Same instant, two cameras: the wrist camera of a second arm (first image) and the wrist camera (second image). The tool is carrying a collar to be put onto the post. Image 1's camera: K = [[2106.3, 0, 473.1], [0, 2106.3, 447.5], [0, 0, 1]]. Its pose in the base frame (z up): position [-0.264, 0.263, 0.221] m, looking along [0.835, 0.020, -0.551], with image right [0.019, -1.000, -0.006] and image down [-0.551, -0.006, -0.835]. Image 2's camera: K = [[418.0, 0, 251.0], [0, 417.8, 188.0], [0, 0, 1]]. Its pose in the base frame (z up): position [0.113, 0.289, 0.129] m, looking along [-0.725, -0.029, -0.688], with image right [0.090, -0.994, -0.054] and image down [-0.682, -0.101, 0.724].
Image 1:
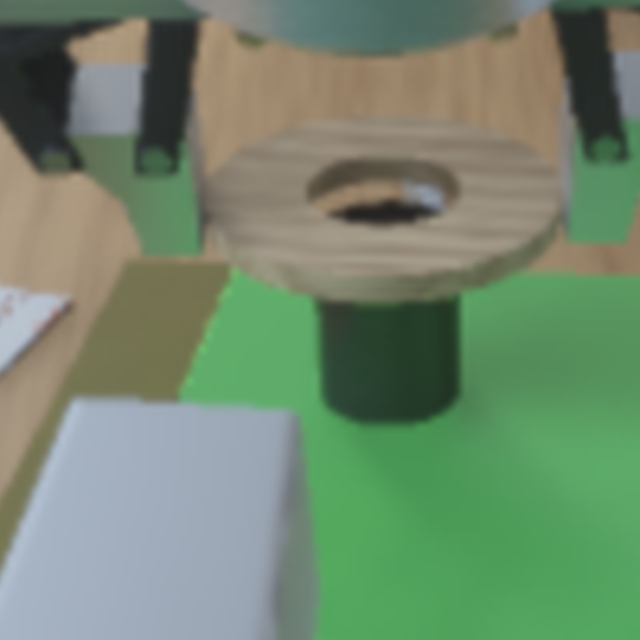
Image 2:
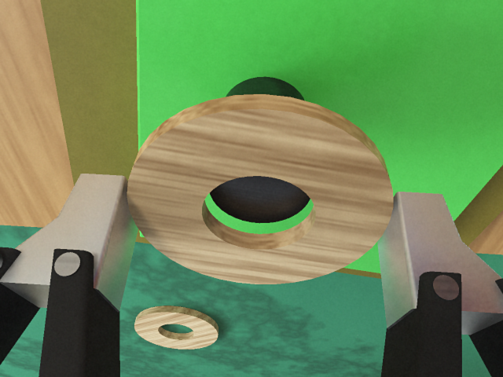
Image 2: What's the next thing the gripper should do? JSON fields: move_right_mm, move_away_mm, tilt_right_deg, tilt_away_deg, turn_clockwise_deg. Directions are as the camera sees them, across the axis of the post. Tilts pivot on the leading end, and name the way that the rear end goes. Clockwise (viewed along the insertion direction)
{"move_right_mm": 0.1, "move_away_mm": 0.0, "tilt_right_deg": 0, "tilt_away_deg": 0, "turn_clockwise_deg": 0}
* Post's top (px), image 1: [385, 233]
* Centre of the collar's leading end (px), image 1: [384, 216]
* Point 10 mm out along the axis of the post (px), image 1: [383, 177]
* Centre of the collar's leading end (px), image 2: [259, 200]
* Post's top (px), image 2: [260, 190]
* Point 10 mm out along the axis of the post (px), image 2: [258, 224]
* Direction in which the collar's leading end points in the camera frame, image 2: [0.05, -0.72, 0.69]
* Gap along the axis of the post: 3.1 mm
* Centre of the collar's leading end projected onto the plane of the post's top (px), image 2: [259, 190]
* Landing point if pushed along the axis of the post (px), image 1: [385, 233]
